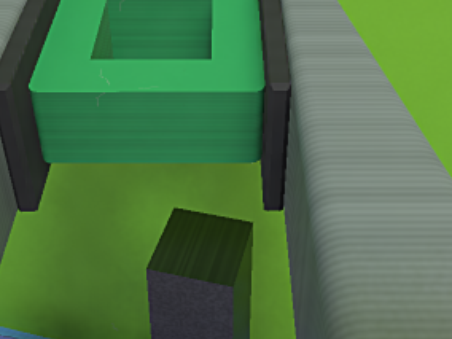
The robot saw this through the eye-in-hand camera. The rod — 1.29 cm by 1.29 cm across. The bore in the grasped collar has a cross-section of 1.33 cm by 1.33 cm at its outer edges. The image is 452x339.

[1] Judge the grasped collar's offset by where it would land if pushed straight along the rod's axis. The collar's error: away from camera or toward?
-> Toward the camera.

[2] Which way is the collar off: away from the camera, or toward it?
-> toward

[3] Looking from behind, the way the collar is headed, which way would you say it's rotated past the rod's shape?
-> Counterclockwise.

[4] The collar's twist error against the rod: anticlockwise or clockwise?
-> The twist error is anticlockwise.

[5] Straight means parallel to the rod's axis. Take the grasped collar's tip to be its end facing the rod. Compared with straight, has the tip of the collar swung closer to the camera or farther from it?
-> farther

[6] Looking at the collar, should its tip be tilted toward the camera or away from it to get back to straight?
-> toward

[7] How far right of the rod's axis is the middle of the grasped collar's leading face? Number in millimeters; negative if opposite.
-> -5

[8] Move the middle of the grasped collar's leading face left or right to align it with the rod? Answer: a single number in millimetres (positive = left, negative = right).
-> -5

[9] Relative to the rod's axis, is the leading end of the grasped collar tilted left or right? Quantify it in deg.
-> 1° right

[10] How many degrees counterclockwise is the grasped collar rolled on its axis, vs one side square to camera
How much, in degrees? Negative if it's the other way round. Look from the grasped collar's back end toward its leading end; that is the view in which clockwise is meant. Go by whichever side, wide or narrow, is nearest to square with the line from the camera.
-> -7

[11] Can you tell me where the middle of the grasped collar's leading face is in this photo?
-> (160,95)

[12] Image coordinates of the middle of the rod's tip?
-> (201,244)

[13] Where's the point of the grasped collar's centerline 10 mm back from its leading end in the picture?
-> (155,29)

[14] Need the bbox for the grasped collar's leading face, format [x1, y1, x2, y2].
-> [41, 40, 262, 165]

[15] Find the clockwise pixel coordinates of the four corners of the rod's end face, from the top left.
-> (174,207), (253,222), (233,287), (145,268)

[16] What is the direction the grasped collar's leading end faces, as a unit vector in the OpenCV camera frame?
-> [0.00, 0.83, 0.56]

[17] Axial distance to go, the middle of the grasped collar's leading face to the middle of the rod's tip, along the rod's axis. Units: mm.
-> 28 mm

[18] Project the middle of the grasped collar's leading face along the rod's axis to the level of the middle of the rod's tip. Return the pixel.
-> (168,255)

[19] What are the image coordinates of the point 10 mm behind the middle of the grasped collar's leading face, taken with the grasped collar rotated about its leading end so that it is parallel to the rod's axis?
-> (156,25)
